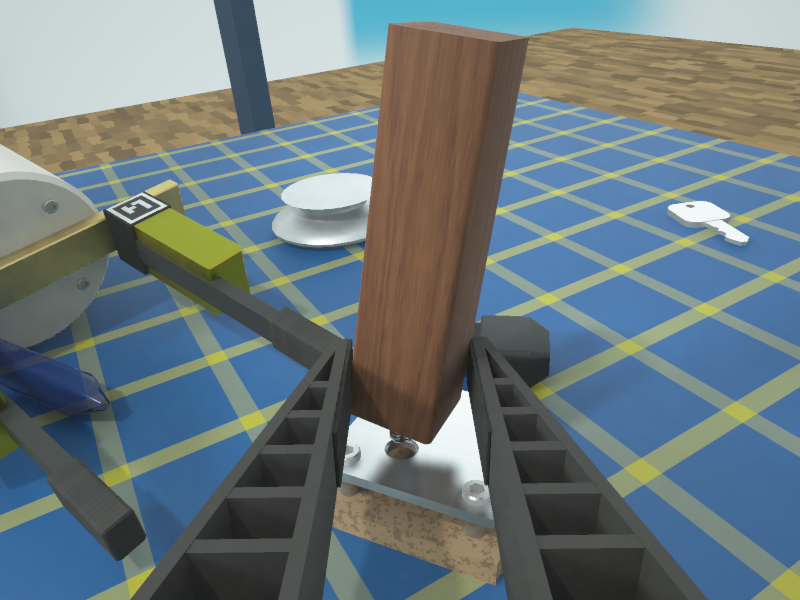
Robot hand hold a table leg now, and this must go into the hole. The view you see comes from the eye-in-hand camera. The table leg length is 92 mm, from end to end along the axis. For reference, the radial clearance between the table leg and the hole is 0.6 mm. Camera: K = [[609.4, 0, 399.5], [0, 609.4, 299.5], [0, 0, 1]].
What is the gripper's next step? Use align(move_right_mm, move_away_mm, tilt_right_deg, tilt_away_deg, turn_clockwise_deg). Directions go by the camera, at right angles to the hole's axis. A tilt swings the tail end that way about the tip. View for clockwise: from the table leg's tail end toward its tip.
align(0.1, -2.1, -8, 4, 0)
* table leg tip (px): [400, 436]
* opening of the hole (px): [401, 448]
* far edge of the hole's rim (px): [401, 439]
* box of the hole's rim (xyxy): [387, 439, 416, 458]
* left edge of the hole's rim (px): [387, 448]
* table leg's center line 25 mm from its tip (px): [413, 352]
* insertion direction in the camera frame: [0.02, 0.91, 0.42]
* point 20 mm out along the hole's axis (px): [399, 378]
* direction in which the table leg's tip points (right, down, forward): [-0.11, 0.87, 0.48]
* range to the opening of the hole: 15.4 cm
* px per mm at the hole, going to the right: 4.1
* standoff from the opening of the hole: 2 mm
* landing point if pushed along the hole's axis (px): [401, 443]
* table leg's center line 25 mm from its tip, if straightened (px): [398, 347]
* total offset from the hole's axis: 2 mm
